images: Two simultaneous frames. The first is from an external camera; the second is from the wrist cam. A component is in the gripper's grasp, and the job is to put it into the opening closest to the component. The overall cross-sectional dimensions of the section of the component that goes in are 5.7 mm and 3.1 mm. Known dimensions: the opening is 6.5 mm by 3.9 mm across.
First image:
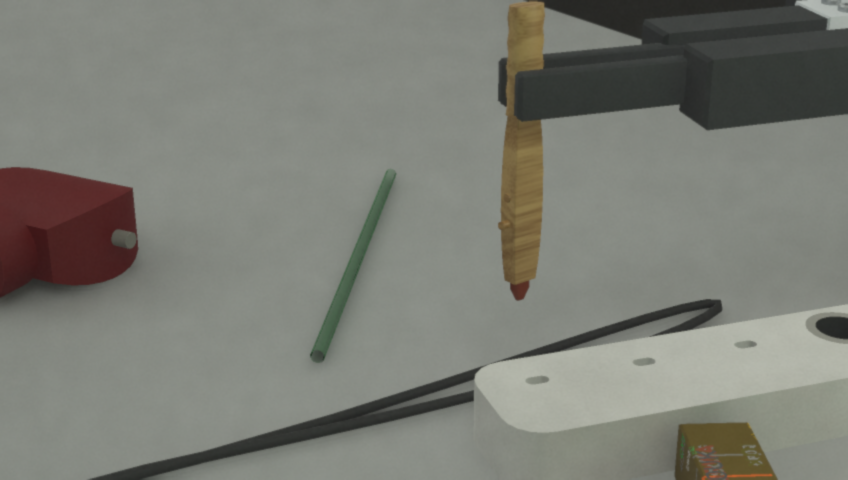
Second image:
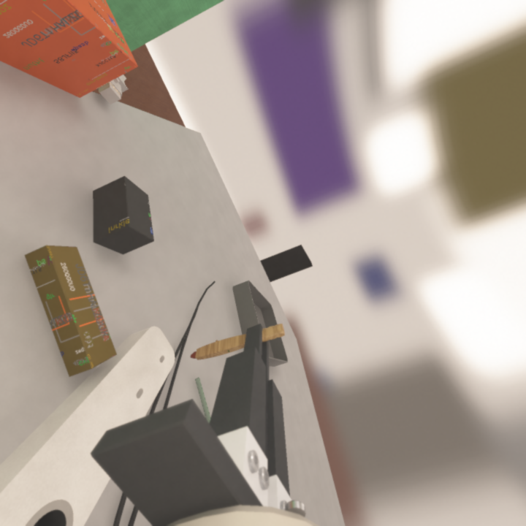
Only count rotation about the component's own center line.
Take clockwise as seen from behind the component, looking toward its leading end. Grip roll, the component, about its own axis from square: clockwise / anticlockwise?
Anticlockwise
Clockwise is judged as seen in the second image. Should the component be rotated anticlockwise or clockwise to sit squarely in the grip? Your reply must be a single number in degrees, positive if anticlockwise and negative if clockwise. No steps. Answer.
-22
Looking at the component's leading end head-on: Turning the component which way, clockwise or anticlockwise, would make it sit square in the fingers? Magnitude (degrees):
Anticlockwise, 22 deg
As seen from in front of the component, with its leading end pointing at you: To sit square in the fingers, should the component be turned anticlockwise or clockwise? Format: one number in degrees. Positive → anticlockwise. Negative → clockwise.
22
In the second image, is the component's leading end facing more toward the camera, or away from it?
Away
